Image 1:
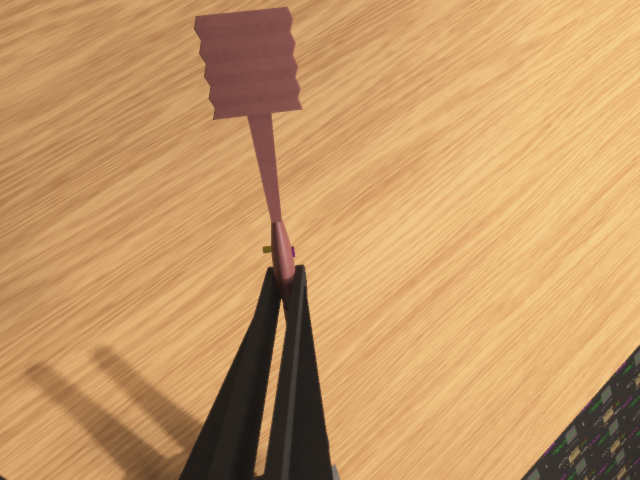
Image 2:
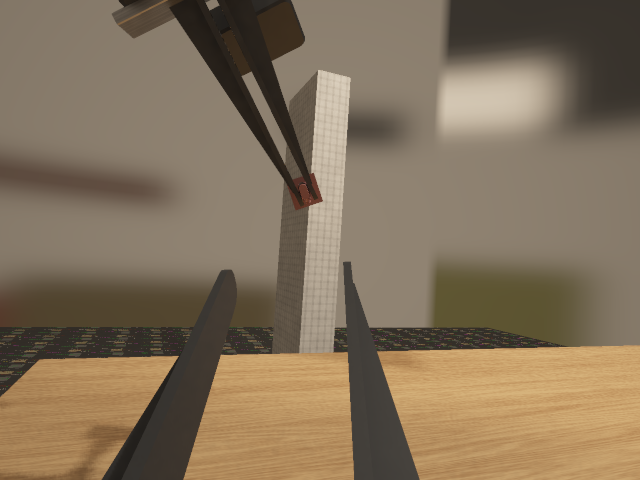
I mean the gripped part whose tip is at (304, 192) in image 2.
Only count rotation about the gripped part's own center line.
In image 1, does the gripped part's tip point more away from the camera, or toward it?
away
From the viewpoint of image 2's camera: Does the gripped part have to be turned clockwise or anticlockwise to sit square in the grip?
anticlockwise
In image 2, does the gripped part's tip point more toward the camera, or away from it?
toward
